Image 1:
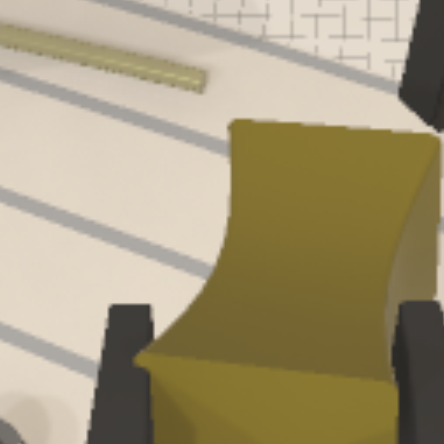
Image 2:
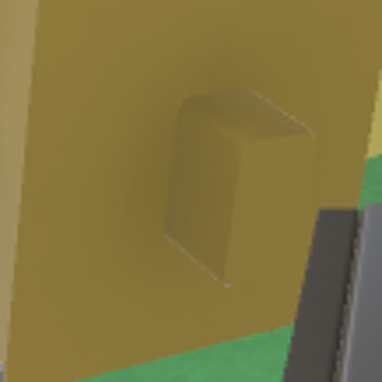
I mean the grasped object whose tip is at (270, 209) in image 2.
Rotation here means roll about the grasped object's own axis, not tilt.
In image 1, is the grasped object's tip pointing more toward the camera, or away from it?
Away
